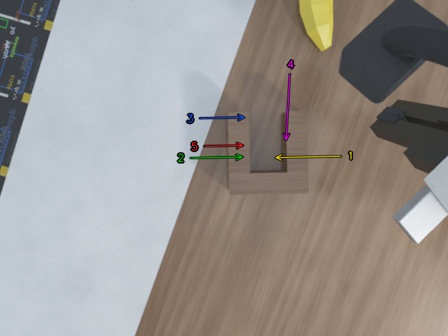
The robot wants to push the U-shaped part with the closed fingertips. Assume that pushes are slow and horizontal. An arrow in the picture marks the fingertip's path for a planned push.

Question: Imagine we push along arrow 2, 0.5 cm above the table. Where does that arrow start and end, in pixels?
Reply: From [190, 158] to [242, 157]

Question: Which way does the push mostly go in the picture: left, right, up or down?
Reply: right

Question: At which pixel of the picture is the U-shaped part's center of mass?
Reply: [267, 157]

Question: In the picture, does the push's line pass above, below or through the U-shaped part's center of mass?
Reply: Through it

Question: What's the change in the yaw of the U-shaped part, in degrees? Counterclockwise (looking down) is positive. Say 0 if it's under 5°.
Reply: 0
